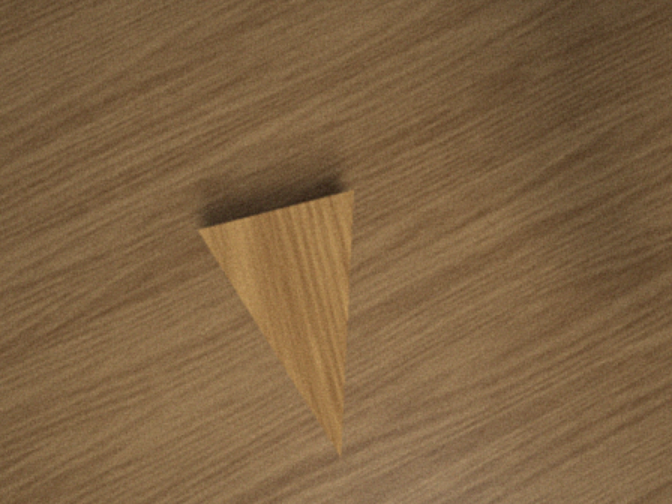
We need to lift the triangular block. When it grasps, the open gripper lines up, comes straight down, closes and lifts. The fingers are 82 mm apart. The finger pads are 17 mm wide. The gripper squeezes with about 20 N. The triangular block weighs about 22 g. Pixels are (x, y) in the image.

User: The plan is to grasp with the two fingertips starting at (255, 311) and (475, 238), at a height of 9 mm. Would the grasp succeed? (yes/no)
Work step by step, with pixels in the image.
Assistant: Way in: a finger hits the triangular block at (245, 293).
Answer: no
